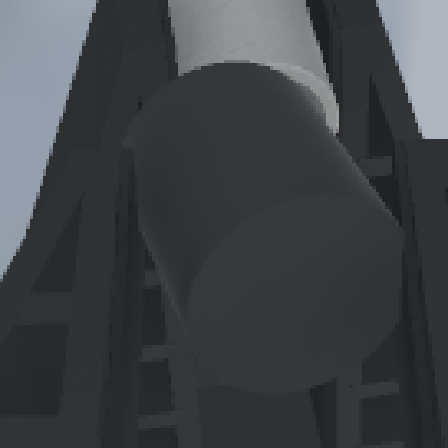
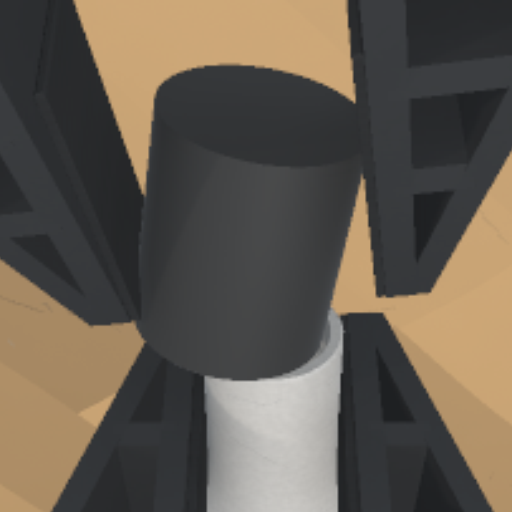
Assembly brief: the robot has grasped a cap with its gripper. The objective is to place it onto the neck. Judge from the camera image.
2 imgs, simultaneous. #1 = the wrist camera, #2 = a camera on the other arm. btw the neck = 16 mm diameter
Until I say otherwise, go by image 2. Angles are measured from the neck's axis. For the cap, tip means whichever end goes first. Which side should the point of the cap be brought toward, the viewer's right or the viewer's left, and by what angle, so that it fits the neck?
The viewer's right, 9.5°

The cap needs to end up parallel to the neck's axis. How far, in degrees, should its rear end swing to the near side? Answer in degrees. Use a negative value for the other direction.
6.3

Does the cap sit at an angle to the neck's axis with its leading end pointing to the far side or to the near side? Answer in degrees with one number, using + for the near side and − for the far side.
6.3
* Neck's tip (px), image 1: (263, 129)
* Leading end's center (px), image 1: (220, 153)
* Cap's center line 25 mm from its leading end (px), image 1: (302, 297)
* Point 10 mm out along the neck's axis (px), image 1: (279, 191)
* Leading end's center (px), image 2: (228, 320)
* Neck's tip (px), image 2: (272, 330)
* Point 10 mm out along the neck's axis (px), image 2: (272, 261)
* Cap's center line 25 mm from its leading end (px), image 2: (264, 112)
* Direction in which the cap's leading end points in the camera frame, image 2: [-0.16, 0.77, 0.61]
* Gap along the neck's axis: 2.2 mm
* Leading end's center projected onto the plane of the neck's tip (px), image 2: (229, 334)
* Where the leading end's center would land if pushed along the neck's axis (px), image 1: (217, 140)

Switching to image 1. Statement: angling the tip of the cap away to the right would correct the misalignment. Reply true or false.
true

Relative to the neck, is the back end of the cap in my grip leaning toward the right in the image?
Yes
